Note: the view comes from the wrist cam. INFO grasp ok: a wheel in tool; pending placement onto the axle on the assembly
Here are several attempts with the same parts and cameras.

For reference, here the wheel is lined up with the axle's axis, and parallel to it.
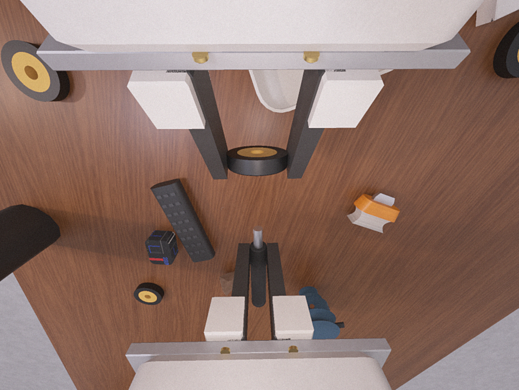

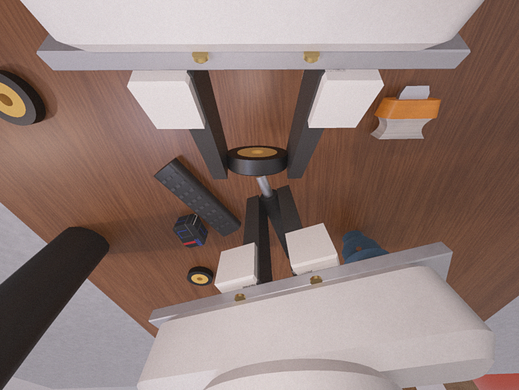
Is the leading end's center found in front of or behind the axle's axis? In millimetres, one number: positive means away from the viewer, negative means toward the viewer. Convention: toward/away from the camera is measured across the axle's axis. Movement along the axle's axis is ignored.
-1.4
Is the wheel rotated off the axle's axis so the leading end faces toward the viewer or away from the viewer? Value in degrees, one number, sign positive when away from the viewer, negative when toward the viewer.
-3
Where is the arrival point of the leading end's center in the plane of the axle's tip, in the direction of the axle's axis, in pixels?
[261, 175]
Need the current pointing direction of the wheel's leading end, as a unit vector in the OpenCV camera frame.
[0.01, 0.89, 0.45]
